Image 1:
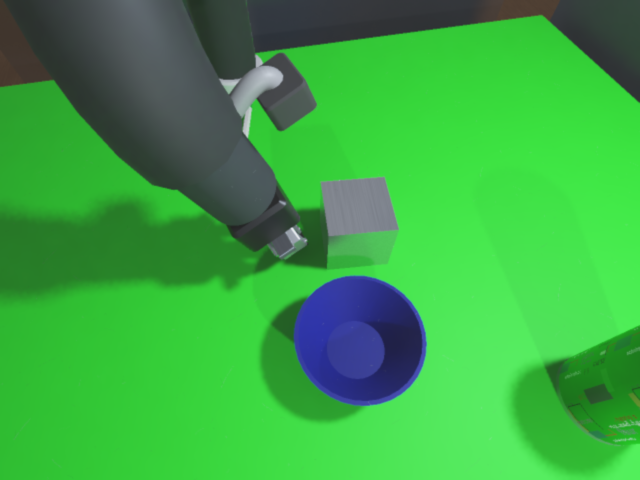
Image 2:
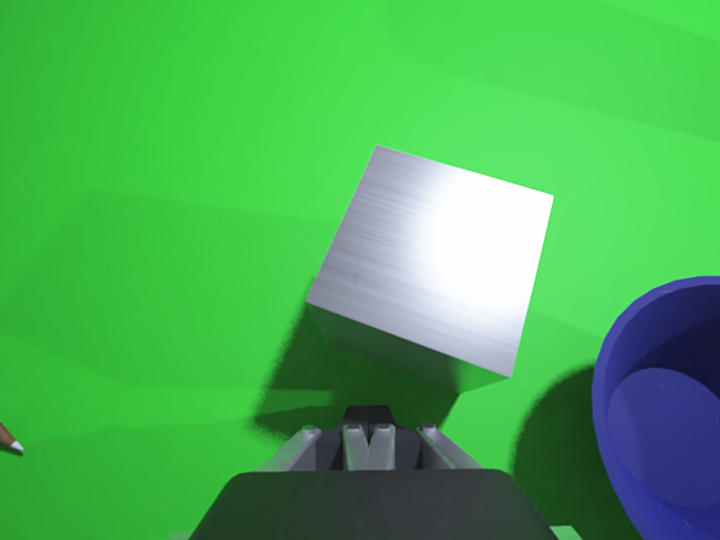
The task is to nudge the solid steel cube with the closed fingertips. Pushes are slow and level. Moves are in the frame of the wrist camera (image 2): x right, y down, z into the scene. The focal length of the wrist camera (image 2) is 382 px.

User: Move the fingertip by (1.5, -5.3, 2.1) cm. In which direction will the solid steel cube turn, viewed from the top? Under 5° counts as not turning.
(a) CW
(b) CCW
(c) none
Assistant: a

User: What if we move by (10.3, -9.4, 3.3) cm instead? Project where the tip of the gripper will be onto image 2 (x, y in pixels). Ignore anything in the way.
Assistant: (569, 220)
